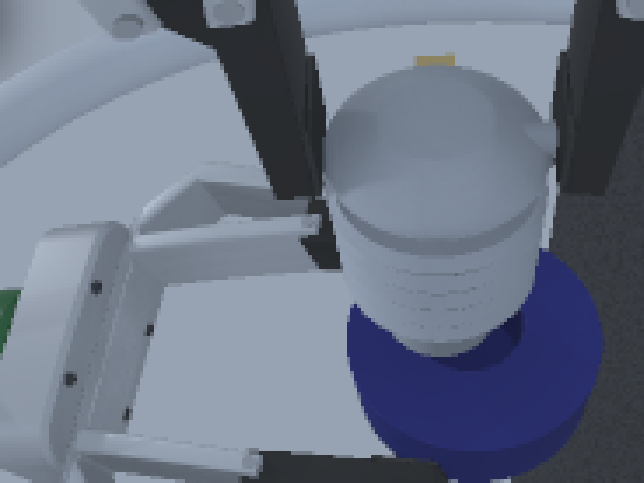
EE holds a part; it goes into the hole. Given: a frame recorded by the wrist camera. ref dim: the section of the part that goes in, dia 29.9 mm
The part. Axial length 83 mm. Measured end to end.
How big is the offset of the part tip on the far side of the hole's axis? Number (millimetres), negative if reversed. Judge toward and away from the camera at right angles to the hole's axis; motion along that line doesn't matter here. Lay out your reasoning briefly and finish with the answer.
Tip at [440, 311], hole at [469, 320]
Gap along the axis ≈ 6.6 mm
Pushed straight in, it lands at [441, 322]
Its miss has a component of 1.7 px closer to the camera
Scale that way ≈ 3.08 px/mm
Offset = 1.7 / 3.08 = 0.6 mm
Answer: -0.6

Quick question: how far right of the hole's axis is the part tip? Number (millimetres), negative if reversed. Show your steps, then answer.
Tip at [440, 311], hole at [469, 320]
Gap along the axis ≈ 6.6 mm
Pushed straight in, it lands at [441, 322]
Its miss has a component of 28.3 px left
Scale that way ≈ 3.63 px/mm
Offset = 28.3 / 3.63 = 7.8 mm
Answer: -7.8

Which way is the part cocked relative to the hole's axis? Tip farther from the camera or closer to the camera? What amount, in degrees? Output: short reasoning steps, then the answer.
If it were straight, the part would be seen about 28° from end-on
It's seen about 29° from end-on
Its rear end leans 29 - 28 = 1° farther from the camera, so its tip points closer to the camera
Answer: Closer, 1 deg
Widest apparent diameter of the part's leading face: 105 px
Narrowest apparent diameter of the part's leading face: 88 px
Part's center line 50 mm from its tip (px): [438, 208]
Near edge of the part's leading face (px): [441, 356]
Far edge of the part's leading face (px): [439, 268]
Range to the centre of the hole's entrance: 25.8 cm
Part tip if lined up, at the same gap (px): [469, 309]
